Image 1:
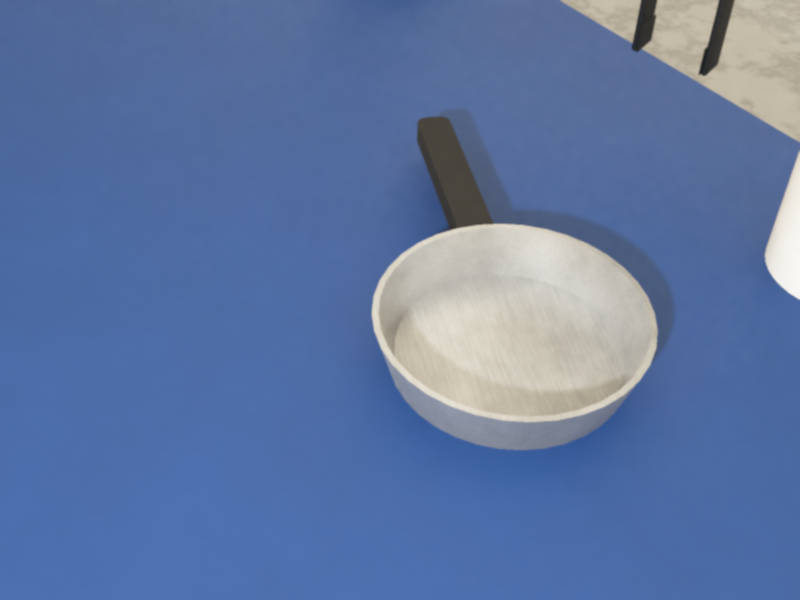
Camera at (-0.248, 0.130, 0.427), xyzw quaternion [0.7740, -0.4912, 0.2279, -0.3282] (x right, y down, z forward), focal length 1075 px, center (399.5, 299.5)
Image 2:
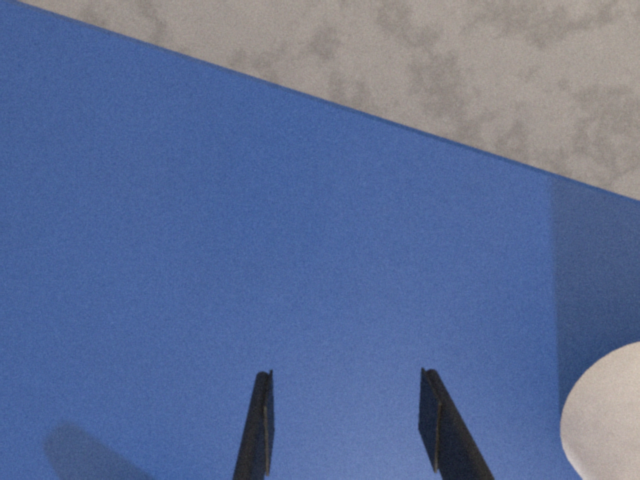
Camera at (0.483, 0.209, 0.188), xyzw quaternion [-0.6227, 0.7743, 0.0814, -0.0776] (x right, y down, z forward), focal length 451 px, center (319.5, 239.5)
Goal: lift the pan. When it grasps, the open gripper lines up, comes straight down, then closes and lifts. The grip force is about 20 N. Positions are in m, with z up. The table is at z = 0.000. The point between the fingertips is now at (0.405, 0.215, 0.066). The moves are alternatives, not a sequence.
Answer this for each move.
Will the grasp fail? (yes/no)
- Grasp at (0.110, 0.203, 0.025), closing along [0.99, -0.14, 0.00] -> yes
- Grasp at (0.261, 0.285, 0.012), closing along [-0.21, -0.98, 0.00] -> yes
